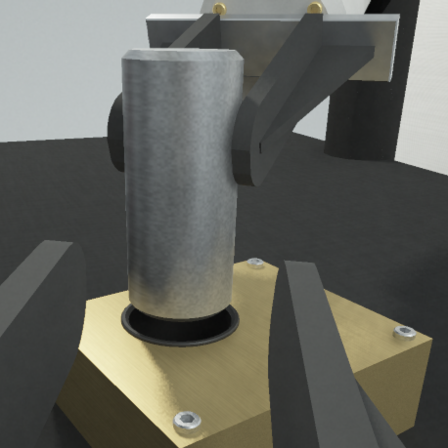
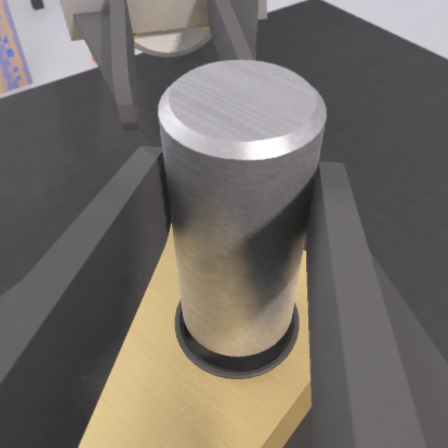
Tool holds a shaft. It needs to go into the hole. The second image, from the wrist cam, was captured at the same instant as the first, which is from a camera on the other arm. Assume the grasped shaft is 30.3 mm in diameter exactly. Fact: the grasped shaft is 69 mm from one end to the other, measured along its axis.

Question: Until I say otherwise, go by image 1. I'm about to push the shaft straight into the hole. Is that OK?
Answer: Yes. It's lined up and straight, so guide it straight in.
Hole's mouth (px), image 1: (180, 314)
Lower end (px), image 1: (180, 301)
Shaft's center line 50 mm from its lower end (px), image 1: (181, 127)
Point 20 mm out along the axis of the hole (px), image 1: (180, 251)
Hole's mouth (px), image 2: (237, 316)
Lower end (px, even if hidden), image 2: (237, 308)
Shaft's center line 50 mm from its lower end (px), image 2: (240, 174)
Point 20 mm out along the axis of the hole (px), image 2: (238, 274)
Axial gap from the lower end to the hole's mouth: 4 mm
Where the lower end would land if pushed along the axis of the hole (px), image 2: (237, 316)
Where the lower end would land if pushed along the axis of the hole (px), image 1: (180, 314)
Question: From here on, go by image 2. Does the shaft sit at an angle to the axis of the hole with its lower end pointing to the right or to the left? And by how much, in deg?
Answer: 0°
